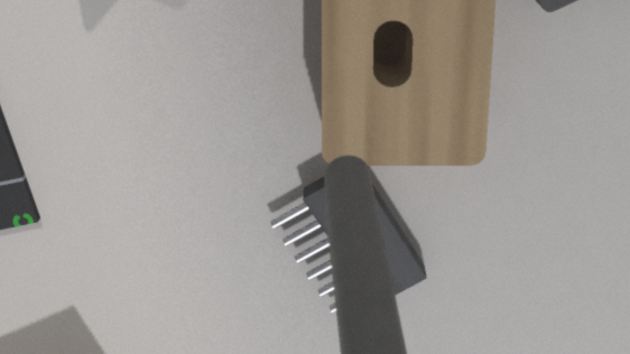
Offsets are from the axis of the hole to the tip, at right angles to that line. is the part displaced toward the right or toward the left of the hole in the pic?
toward the left
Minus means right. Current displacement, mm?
11 mm
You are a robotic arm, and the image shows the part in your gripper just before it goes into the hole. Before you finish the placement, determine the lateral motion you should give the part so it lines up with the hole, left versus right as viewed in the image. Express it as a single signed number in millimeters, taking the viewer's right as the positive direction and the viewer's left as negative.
+11 mm
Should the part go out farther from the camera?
No
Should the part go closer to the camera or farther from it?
Closer
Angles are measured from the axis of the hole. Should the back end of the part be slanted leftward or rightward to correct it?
It should be slanted leftward.
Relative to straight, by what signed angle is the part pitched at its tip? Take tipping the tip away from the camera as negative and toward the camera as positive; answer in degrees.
+6°
